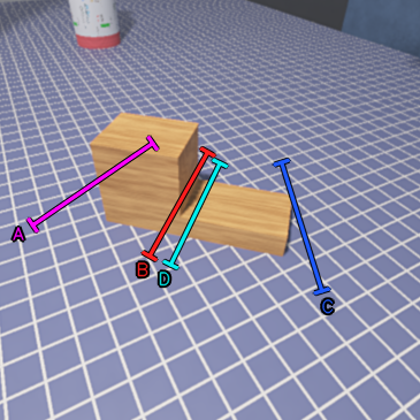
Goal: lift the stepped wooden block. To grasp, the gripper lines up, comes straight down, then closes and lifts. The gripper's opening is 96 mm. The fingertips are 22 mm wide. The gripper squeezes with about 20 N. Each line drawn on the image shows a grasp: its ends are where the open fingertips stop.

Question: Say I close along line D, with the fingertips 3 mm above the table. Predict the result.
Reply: It's held firmly, and lifts cleanly.
